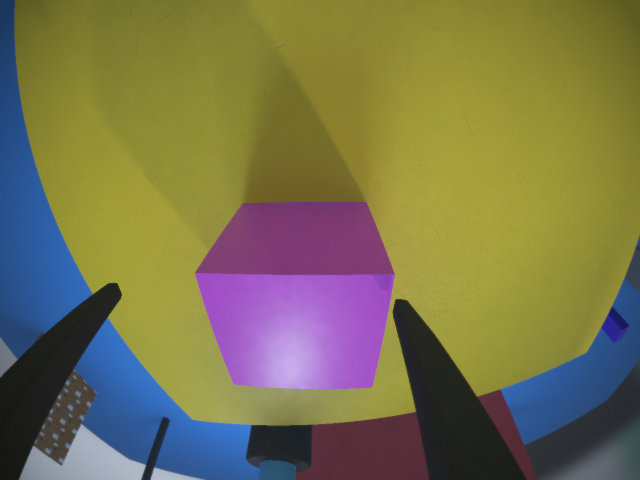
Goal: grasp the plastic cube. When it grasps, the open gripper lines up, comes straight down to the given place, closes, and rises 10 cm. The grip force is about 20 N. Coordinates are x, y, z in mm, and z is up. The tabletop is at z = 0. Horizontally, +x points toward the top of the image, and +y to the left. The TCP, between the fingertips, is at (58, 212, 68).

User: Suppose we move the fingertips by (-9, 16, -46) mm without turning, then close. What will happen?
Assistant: A finger hits the plastic cube on the way in.

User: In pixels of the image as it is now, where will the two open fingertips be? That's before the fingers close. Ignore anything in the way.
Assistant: (149, 250) and (338, 257)

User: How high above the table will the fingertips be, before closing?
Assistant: 22 mm
